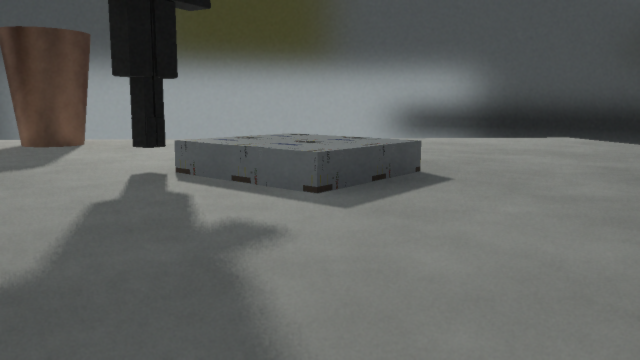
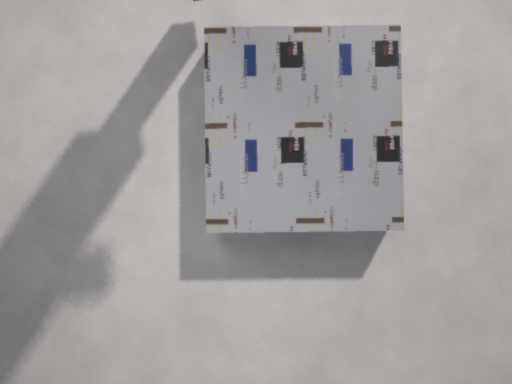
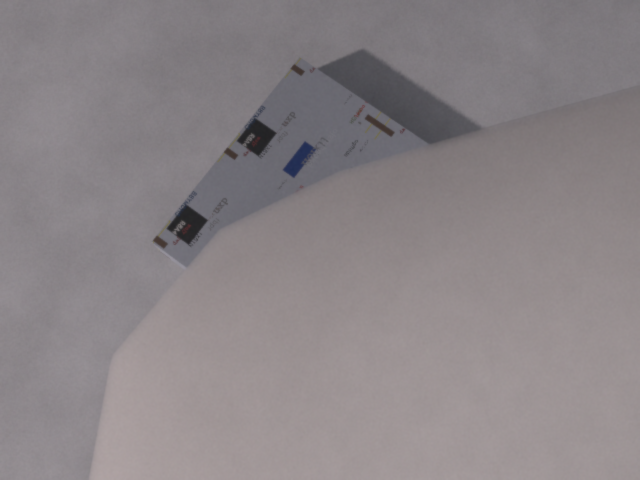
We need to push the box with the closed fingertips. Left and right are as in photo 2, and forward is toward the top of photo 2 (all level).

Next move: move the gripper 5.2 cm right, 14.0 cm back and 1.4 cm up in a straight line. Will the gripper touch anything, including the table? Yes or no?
Yes
